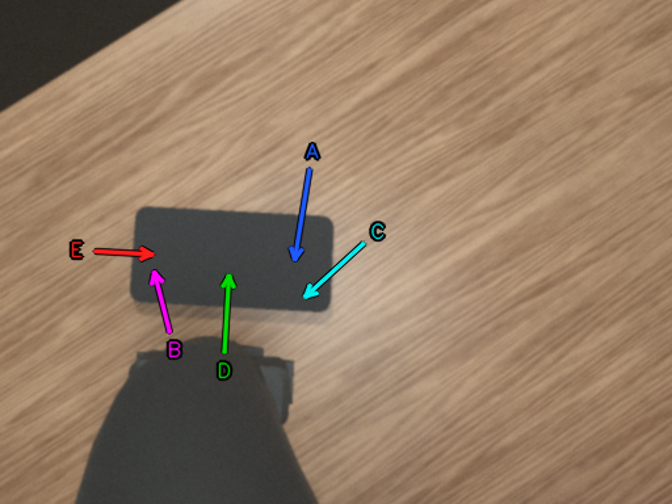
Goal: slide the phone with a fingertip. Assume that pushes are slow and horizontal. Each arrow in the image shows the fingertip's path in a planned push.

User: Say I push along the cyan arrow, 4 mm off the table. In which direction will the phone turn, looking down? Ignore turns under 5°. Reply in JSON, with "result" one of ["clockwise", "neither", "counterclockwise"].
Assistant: {"result": "clockwise"}
